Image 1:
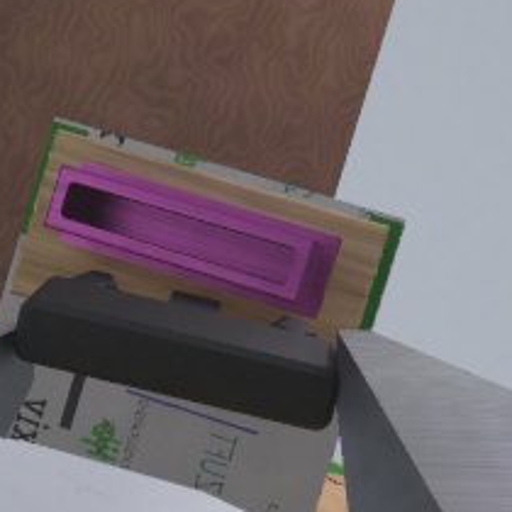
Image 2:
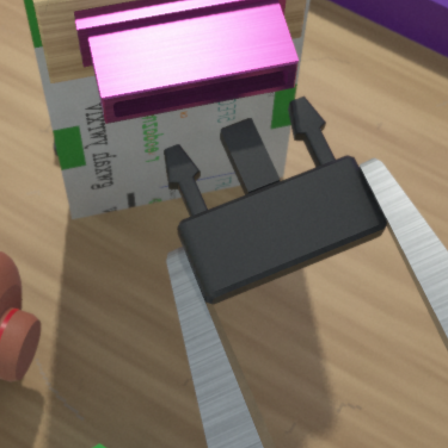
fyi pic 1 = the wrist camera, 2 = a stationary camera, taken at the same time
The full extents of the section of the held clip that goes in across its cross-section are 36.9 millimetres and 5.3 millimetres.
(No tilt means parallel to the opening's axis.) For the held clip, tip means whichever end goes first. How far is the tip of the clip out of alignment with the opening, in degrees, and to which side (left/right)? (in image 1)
7 degrees, left
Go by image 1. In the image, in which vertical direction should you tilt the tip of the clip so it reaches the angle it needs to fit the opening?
Down
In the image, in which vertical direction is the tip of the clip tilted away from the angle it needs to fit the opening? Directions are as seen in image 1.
Up
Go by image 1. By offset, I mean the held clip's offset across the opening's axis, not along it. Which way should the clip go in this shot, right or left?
It should go left.
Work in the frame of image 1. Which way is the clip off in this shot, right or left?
It's off to the right.
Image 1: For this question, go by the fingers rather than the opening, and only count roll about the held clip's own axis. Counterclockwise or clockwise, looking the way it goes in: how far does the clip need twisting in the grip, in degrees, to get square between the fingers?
counterclockwise, 12 degrees
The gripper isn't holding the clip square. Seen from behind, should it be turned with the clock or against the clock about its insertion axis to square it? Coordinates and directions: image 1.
It should be turned against the clock.
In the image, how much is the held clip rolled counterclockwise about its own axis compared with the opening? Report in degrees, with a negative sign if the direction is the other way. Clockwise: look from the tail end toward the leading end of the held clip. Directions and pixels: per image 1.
3
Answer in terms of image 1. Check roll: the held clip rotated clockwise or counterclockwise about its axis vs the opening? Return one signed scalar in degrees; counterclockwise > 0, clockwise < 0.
3
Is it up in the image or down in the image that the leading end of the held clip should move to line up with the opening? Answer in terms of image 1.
up
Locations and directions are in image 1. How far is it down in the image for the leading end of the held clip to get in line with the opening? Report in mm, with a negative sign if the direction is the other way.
-12.1
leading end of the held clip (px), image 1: (194, 311)
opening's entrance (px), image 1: (176, 232)
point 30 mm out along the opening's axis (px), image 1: (130, 217)
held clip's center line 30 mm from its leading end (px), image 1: (178, 359)
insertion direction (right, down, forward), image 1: [0.17, -0.01, 0.99]
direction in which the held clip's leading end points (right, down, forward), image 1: [0.05, -0.21, 0.98]
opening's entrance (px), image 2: (201, 93)
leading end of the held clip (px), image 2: (234, 126)
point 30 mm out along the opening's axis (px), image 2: (236, 218)
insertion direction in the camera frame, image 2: [-0.23, -0.83, 0.51]
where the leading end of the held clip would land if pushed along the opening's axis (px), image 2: (231, 114)
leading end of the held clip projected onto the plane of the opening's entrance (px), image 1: (197, 311)
